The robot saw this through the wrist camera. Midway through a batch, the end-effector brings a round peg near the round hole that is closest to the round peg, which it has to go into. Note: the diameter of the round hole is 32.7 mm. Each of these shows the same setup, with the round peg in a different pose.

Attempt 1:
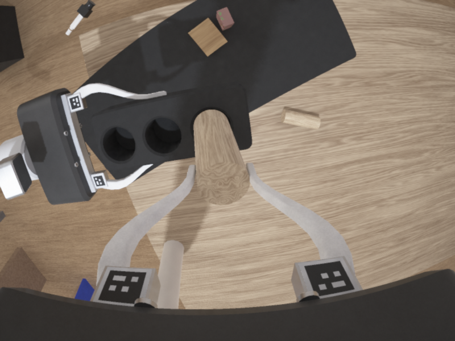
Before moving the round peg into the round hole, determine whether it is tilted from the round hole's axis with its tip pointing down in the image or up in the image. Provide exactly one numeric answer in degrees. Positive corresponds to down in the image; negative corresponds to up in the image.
-8.9
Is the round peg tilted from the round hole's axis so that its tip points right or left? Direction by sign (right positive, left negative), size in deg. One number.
-5.9
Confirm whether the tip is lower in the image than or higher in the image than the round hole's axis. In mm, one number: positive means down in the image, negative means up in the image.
-4
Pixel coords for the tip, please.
[211, 126]
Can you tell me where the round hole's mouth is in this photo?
[211, 128]
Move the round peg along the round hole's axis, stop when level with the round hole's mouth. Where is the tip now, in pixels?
[211, 123]

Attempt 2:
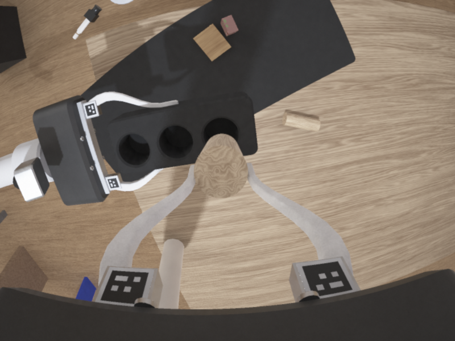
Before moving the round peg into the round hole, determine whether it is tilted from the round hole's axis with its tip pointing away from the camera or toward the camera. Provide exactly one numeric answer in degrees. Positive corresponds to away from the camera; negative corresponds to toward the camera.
11.9
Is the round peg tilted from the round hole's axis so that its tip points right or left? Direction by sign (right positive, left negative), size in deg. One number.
0.8
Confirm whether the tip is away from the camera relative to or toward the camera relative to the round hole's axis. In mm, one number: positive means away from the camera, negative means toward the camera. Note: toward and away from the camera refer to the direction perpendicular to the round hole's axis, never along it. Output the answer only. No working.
6
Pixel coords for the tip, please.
[221, 150]
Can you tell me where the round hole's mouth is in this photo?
[221, 135]
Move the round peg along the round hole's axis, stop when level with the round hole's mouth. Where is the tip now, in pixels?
[221, 141]

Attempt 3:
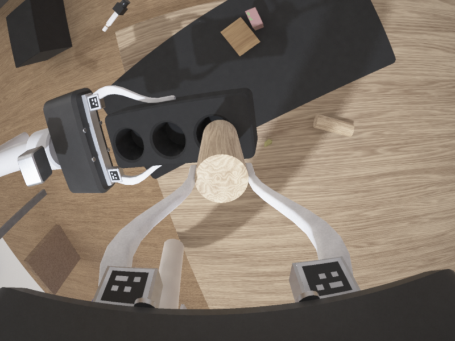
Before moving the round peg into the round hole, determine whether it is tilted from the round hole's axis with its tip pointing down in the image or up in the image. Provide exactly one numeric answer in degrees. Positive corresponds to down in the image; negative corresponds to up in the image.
1.1
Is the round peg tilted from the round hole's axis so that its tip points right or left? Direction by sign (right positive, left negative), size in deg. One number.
-11.7
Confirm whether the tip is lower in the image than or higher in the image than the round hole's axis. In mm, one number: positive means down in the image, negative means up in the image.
0
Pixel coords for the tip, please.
[220, 136]
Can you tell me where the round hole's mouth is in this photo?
[214, 135]
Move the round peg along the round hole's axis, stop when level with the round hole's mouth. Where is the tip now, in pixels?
[221, 135]

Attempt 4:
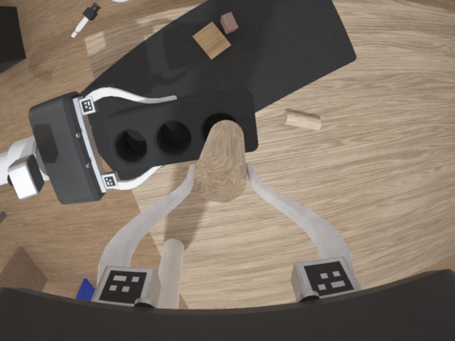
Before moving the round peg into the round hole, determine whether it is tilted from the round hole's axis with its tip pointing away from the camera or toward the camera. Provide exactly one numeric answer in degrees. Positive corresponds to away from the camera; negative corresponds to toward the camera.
0.6
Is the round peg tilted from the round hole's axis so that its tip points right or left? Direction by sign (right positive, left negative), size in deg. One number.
4.2
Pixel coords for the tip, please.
[226, 136]
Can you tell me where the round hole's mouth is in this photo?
[220, 131]
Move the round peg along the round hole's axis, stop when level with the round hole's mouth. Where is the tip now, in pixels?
[225, 131]

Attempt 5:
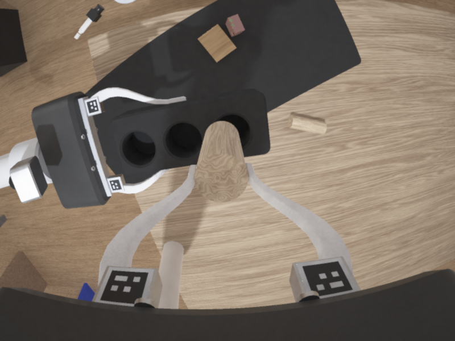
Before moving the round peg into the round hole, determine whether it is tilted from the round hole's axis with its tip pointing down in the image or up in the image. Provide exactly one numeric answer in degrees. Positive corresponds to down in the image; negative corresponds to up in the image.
-0.1
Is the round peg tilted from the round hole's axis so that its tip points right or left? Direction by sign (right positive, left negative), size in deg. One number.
1.2
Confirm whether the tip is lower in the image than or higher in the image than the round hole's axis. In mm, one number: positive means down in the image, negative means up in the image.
1
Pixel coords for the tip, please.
[221, 137]
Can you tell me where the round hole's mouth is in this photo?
[232, 133]
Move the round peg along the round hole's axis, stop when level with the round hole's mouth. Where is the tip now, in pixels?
[221, 134]

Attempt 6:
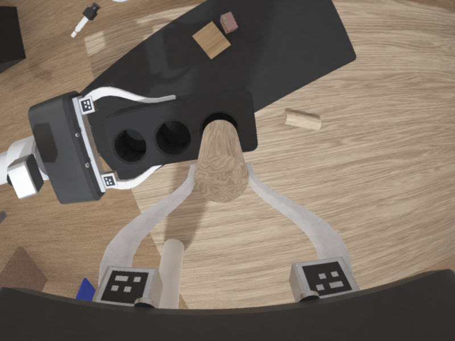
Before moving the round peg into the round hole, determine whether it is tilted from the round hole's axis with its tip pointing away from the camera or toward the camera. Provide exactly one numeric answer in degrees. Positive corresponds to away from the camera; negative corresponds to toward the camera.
0.0
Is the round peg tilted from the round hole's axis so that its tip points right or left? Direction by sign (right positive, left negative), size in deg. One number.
0.0
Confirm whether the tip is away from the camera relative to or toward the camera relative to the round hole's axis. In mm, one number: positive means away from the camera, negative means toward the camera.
0
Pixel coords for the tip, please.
[220, 136]
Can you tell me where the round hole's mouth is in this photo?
[219, 130]
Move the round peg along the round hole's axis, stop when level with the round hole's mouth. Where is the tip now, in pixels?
[219, 130]

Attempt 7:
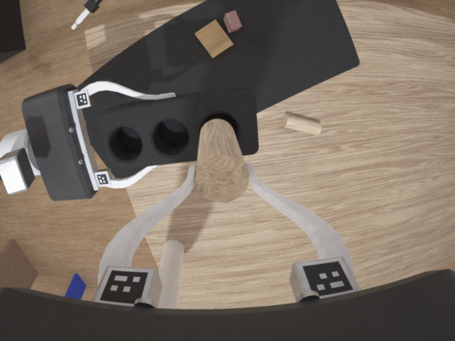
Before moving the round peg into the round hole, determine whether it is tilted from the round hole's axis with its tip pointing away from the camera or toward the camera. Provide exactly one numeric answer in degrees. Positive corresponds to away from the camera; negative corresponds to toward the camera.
-0.8
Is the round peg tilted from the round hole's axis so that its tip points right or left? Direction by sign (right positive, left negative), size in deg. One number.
-2.0
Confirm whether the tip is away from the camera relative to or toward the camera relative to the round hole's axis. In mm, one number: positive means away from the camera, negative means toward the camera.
1
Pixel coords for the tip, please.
[217, 135]
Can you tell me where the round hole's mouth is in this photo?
[219, 132]
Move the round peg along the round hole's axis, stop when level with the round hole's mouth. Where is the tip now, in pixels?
[217, 133]

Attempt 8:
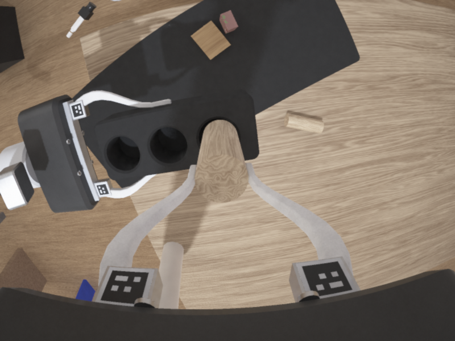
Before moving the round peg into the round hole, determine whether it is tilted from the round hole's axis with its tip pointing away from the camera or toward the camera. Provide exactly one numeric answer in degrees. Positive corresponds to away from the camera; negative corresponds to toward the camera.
0.0
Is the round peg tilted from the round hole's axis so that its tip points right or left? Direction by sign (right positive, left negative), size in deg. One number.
0.1
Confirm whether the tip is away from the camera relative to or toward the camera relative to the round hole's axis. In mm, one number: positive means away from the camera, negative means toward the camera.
-2
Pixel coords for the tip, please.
[220, 136]
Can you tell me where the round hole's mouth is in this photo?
[218, 138]
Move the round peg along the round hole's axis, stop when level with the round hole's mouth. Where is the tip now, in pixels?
[220, 136]
